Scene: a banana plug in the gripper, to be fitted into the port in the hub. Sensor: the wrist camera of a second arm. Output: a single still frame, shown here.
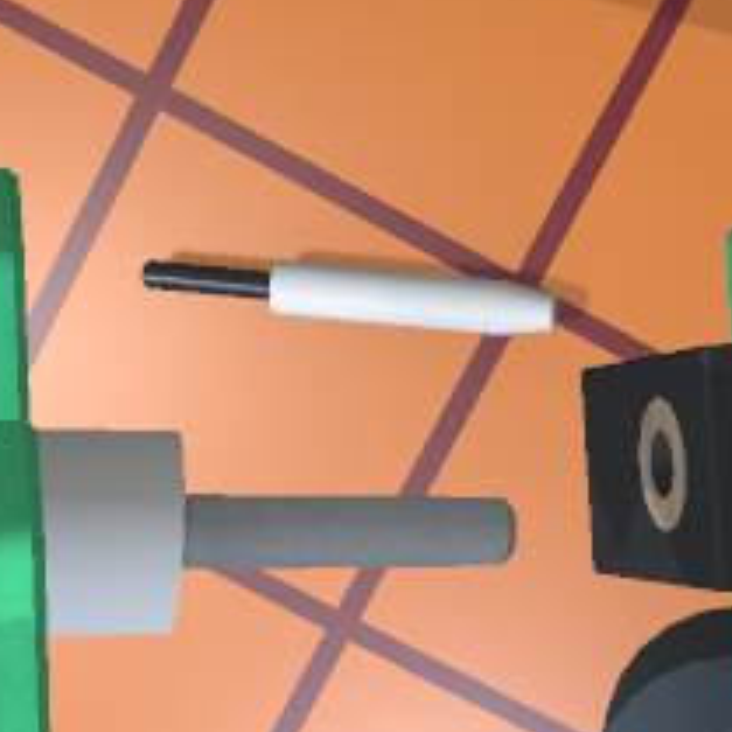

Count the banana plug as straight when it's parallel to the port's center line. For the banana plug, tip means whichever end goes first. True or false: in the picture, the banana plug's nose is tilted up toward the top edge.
False
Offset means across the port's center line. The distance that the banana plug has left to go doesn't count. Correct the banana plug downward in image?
No
